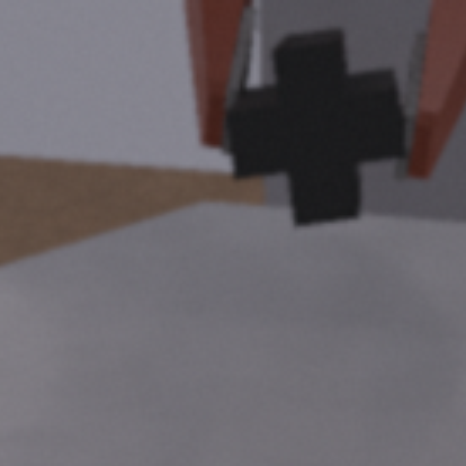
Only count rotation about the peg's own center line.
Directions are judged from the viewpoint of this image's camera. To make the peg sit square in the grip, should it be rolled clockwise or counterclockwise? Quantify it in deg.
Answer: Clockwise, 15.6°

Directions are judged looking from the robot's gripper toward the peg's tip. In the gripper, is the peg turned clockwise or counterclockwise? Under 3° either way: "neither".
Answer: Clockwise

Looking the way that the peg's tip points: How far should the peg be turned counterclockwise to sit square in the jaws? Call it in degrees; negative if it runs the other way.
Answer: 15.6

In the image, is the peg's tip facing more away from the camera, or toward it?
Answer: Toward

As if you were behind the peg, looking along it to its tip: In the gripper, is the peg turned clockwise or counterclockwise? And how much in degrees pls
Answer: Clockwise, 15.6°
